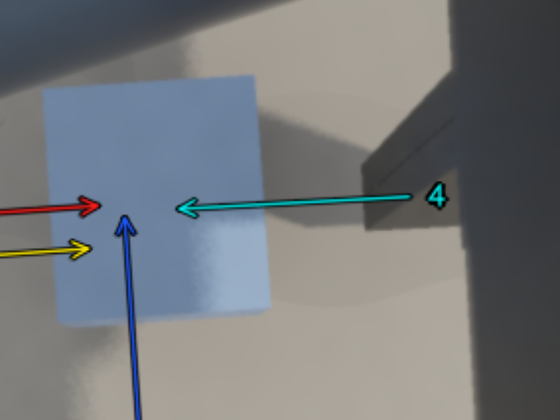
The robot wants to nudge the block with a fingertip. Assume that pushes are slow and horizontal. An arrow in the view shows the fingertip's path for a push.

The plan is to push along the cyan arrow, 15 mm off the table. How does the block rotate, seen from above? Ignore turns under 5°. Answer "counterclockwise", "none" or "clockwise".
none
